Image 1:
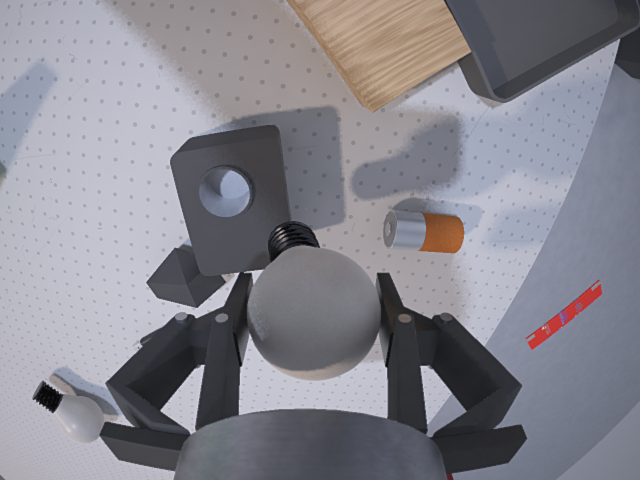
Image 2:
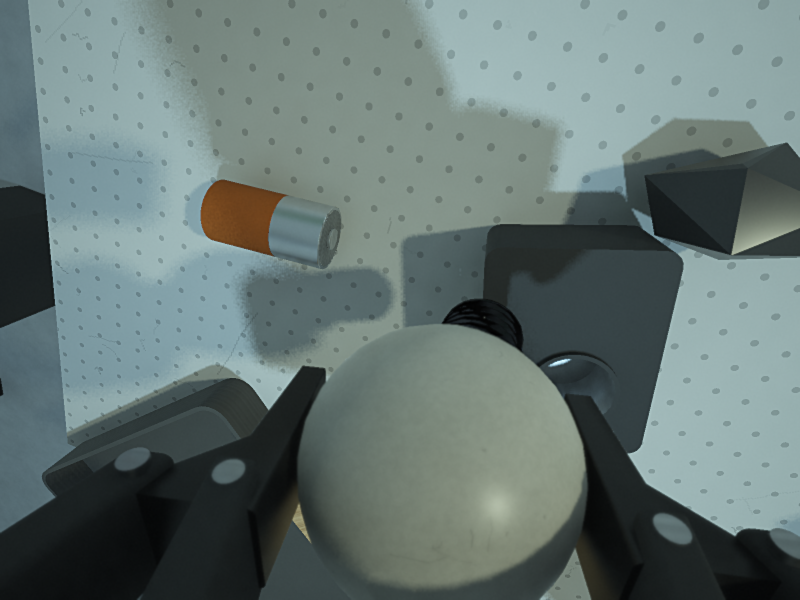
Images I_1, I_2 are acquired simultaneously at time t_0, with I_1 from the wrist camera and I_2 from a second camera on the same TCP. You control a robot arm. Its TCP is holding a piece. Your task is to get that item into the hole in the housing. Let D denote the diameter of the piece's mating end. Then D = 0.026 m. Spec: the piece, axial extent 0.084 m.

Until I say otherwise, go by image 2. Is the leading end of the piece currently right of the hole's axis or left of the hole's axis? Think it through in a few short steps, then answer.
Leading end at (481, 334), hole at (572, 392)
Gap along the axis ≈ 12.6 mm
Pushed straight in, it lands at (483, 317)
Its miss has a component of 79.3 px left
Scale that way ≈ 3.0 px/mm
Offset = 79.3 / 3.0 = 26.4 mm
Answer: Left

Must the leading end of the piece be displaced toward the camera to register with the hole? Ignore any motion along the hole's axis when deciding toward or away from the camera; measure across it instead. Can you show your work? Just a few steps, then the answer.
Image 2: leading end at (481, 334), hole at (572, 392)
Image 1: leading end at (291, 241), hole at (224, 193)
Let g be the gap along the axis, d the offset away from image 2's camera, and s the offset to the right in image 2
s ≈ -26.5 mm
In image 2 it looks -22.1 mm out along the axis: 0.58 g + 0.81 d + 0.12 s = -22.1
In image 1 it looks 11.9 mm out along the axis: 0.4 g - 0.7 d + 0.6 s = 11.9
Solving: g = 12.7 mm, d = -32.5 mm
Answer: No

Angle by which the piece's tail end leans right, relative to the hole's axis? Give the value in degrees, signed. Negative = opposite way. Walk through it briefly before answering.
Leading end at (481, 334)
50 mm back along its center line: (446, 435)
If it were straight, that would be at (473, 444)
The difference has a component of 25.3 px left
At about 4.77 px/mm, that's 25.3 / 4.77 = 5.3 mm
Its tail end leans asin(5.3 / 50) = 6° that way, so its leading end points right
Answer: -6

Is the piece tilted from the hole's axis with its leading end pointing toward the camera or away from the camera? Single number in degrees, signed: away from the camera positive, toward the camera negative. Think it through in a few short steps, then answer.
Leading end at (481, 334)
50 mm back along its center line: (446, 435)
If it were straight, that would be at (473, 444)
The difference has a component of 9.1 px toward the camera
At about 3.94 px/mm, that's 9.1 / 3.94 = 2.3 mm
Its tail end leans asin(2.3 / 50) = 3° that way, so its leading end points away from the camera
Answer: 3
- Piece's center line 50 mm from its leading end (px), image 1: (310, 302)
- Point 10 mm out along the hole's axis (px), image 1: (221, 201)
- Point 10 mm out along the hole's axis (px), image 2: (577, 410)
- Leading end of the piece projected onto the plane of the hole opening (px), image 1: (290, 230)

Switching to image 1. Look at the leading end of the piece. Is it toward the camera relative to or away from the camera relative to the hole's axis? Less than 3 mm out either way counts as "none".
Away

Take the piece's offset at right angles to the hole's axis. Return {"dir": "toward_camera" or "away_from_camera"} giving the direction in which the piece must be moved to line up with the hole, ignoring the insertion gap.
{"dir": "toward_camera"}
